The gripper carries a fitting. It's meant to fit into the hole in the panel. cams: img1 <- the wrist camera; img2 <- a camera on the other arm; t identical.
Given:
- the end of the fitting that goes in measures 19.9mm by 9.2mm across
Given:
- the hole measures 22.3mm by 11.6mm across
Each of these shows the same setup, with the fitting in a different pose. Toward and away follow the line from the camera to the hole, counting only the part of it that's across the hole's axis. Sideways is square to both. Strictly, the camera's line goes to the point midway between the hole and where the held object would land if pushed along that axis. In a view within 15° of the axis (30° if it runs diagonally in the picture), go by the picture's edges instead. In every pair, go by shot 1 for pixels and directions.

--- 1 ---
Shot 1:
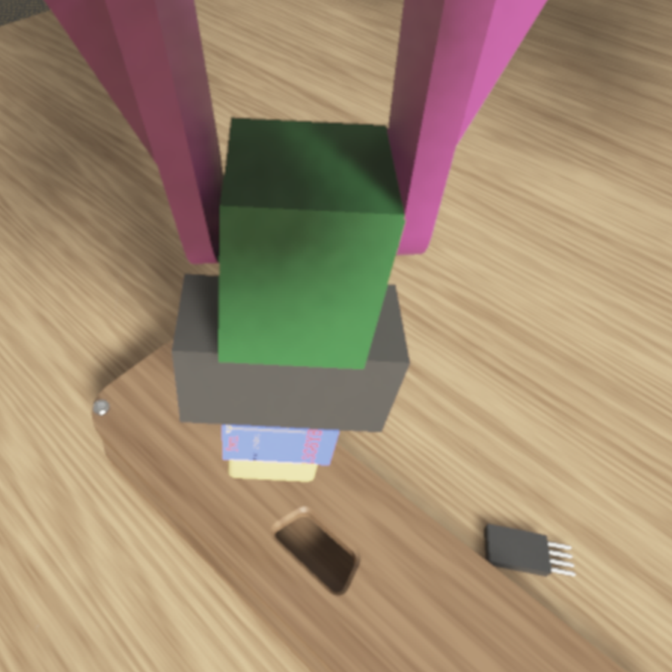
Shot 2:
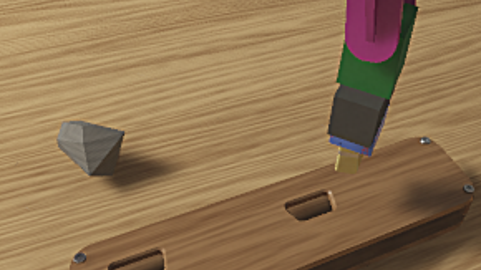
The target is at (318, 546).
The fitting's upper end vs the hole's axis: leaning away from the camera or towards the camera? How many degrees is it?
2° away
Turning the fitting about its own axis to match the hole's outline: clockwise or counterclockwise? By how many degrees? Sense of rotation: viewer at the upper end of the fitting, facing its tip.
42° clockwise
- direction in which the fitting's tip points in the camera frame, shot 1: [-0.03, 0.63, 0.77]
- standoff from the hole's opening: 23 mm

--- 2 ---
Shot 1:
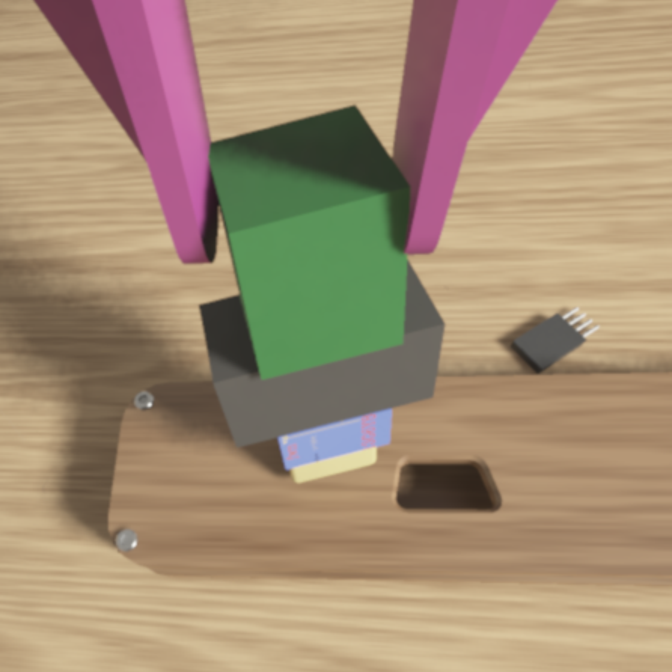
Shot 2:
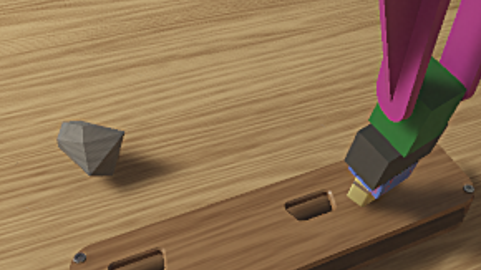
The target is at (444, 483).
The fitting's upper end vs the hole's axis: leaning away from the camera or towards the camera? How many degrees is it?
8° away
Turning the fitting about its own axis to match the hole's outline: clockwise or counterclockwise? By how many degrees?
14° clockwise
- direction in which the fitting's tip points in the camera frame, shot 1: [0.17, 0.62, 0.77]
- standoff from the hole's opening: 3 mm

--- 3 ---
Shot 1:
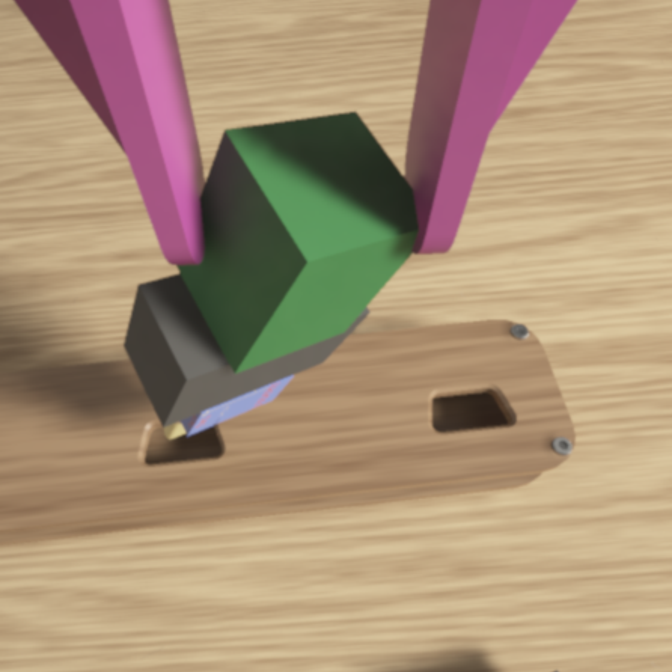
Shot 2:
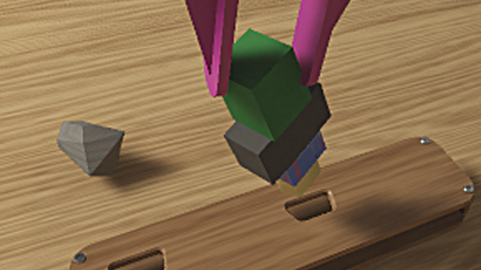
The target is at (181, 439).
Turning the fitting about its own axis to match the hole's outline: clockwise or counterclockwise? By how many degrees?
23° clockwise
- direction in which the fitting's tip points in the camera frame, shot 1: [-0.30, 0.45, 0.84]
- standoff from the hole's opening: 21 mm

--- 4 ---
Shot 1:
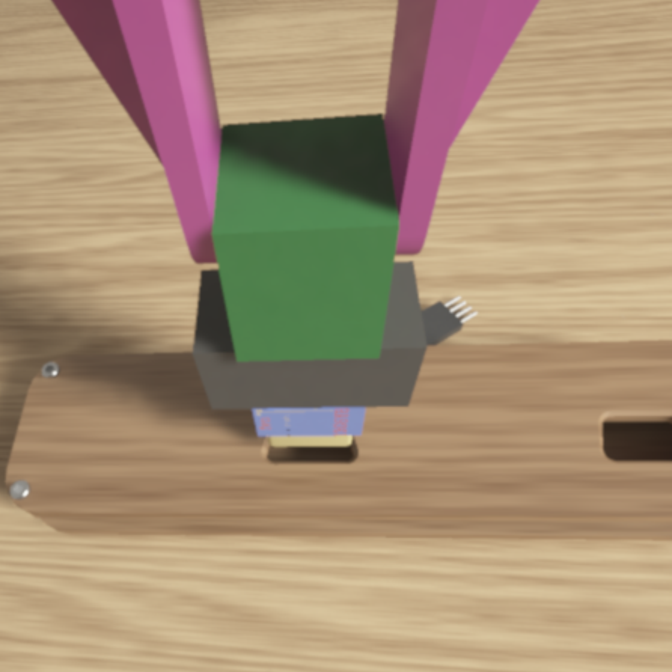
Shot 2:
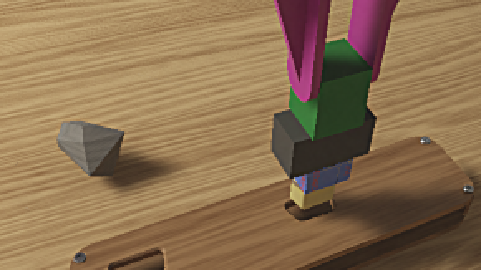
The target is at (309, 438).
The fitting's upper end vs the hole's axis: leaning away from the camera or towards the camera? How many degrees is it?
0°
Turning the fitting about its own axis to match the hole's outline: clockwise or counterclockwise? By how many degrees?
0°
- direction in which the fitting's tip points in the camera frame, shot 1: [0.11, 0.53, 0.84]
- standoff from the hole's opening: 6 mm

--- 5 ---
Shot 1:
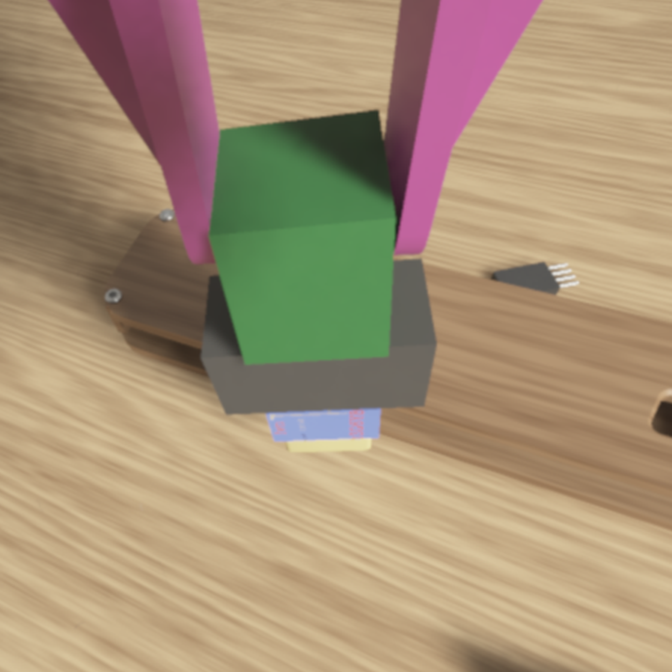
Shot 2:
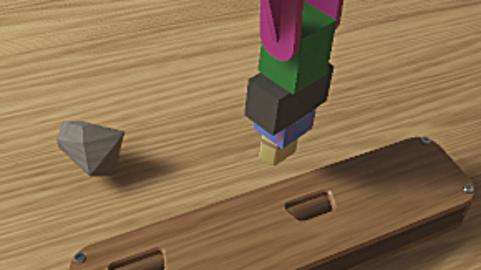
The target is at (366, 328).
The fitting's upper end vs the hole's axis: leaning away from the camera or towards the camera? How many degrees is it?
1° away
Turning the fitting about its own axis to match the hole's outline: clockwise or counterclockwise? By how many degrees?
21° clockwise
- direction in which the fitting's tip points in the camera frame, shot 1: [0.17, 0.54, 0.82]
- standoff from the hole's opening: 2 mm
